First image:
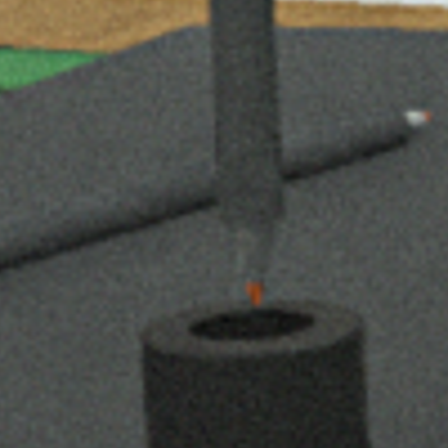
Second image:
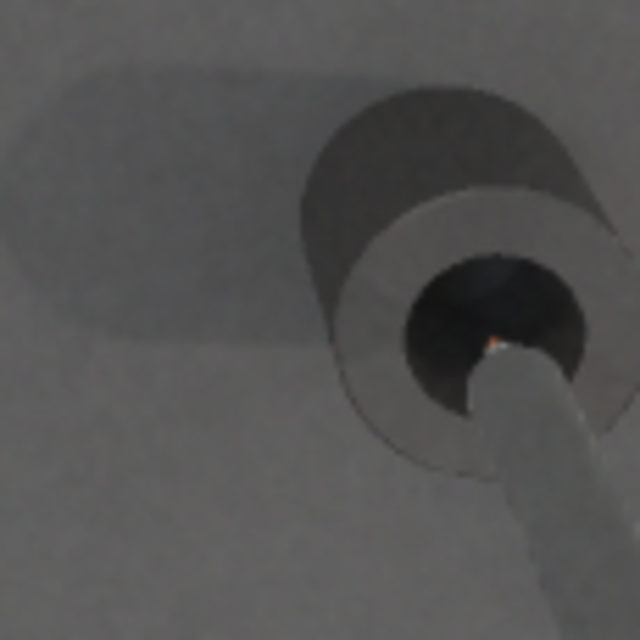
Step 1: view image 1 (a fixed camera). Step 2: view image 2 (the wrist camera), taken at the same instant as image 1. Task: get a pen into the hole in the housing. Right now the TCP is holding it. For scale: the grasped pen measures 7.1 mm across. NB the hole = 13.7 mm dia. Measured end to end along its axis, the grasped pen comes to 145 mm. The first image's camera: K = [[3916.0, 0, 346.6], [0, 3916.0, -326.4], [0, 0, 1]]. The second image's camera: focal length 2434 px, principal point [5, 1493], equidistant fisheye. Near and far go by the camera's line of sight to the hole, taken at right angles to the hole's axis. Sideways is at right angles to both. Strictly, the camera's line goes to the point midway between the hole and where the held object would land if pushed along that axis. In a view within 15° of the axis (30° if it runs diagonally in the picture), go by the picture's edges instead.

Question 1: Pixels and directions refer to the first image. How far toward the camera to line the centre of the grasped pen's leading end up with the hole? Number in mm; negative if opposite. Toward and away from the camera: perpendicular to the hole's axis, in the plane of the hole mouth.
0.3
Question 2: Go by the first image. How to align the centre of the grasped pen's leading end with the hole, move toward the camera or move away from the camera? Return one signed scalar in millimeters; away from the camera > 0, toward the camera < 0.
-0.3
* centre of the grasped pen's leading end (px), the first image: [256, 304]
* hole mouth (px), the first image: [251, 325]
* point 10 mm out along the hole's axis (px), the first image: [245, 233]
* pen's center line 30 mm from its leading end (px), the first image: [242, 27]
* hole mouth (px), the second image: [495, 338]
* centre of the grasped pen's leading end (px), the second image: [493, 343]
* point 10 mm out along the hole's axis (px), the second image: [518, 391]
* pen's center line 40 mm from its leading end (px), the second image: [604, 590]
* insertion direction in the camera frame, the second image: [0.01, -0.76, 0.65]
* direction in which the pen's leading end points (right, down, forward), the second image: [0.00, -0.75, 0.67]
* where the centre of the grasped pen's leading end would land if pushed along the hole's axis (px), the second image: [488, 332]
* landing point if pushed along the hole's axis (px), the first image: [257, 324]
